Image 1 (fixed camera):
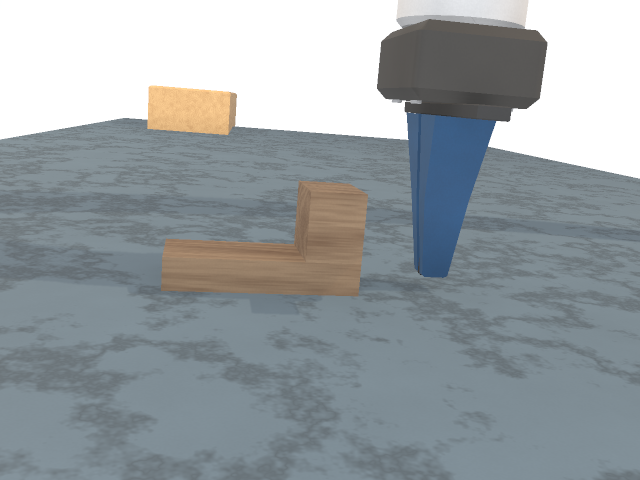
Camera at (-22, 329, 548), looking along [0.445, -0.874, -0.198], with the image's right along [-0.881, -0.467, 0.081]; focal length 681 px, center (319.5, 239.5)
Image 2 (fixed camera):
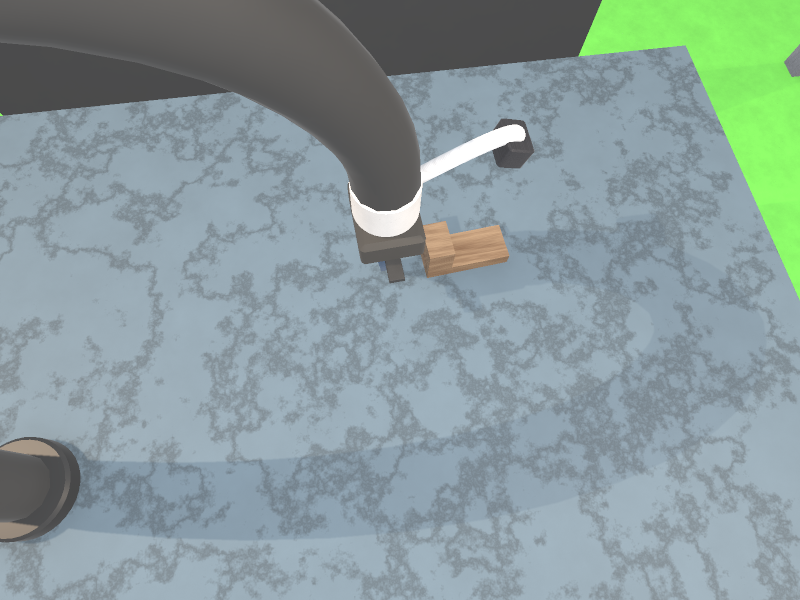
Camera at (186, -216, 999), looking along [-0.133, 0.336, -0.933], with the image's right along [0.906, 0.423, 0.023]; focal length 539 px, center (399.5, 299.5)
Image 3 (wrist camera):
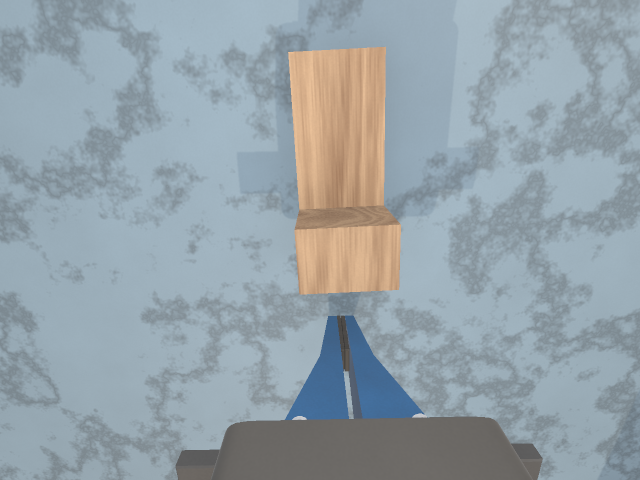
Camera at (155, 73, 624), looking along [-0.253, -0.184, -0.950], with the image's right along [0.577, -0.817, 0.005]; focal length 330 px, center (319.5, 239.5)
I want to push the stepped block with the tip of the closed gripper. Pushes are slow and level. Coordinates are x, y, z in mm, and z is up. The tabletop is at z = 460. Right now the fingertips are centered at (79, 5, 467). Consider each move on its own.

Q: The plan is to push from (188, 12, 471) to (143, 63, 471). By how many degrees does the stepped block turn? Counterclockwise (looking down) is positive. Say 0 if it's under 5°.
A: 33

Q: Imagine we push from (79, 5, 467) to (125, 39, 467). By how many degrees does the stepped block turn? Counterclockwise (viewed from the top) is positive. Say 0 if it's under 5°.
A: 0

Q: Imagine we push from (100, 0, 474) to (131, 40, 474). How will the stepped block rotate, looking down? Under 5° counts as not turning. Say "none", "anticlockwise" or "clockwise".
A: none

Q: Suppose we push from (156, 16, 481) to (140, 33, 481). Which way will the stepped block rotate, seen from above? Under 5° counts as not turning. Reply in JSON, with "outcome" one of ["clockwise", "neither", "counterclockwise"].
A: {"outcome": "clockwise"}

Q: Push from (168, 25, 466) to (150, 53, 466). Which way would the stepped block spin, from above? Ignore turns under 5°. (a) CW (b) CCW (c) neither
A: b

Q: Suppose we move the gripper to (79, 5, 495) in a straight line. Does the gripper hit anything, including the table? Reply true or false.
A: false

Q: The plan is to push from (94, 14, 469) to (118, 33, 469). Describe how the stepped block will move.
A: It slides along with almost no turn.

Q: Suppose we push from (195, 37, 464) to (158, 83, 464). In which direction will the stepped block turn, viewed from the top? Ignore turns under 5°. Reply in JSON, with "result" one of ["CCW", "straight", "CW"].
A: {"result": "CCW"}

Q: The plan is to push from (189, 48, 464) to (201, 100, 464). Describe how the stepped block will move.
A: It slides, and turns counterclockwise by about 15° (seen from above).

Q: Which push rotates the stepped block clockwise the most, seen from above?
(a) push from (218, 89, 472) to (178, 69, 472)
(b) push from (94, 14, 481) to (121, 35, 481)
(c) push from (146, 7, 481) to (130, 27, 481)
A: (c)

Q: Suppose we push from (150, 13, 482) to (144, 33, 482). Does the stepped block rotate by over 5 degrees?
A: No.

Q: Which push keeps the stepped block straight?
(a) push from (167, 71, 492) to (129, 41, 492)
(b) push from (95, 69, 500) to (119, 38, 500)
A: (a)
